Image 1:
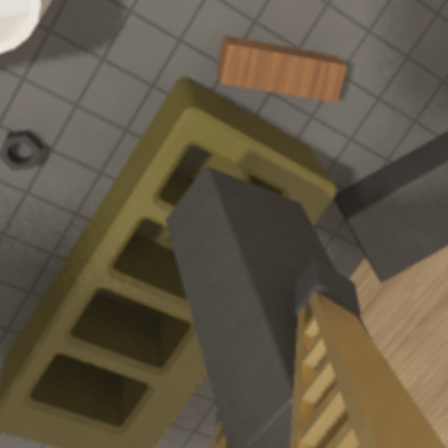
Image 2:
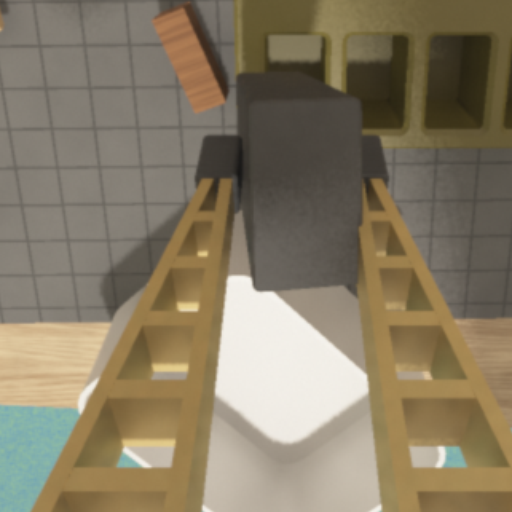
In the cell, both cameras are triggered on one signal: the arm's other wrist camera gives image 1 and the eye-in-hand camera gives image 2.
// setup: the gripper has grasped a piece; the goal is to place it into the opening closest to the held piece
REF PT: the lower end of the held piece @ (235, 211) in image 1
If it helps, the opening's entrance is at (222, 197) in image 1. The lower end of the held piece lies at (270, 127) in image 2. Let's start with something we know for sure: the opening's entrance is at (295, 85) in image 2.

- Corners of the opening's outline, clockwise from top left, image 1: (192, 144), (286, 194), (250, 245), (156, 200)
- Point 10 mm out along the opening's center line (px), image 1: (226, 210)
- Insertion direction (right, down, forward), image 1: [-0.22, -0.39, 0.90]
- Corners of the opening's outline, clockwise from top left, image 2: (264, 36), (326, 36), (324, 131), (265, 131)
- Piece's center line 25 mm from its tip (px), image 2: (278, 142)
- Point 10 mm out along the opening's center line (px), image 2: (295, 94)
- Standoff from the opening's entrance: 2.9 cm
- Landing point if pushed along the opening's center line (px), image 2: (273, 97)
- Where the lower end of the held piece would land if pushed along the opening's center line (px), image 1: (223, 171)
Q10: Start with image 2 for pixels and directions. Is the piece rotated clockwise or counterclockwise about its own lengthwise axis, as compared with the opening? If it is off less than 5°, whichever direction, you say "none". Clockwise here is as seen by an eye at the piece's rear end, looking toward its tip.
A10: none
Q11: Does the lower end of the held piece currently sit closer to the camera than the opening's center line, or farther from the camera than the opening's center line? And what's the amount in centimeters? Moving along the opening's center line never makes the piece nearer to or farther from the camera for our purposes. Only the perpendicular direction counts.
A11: 0.5 cm farther
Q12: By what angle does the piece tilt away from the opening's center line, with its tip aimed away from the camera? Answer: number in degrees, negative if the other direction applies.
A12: 14
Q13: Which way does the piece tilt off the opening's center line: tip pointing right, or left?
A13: Left
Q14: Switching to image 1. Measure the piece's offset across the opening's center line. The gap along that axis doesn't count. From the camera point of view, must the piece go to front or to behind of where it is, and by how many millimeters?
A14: To behind, 9 mm
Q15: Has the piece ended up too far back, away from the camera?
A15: No
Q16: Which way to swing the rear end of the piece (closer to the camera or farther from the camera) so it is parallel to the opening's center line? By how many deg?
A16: 16° closer
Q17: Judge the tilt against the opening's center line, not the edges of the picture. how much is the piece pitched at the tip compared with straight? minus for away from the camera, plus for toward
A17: +16°
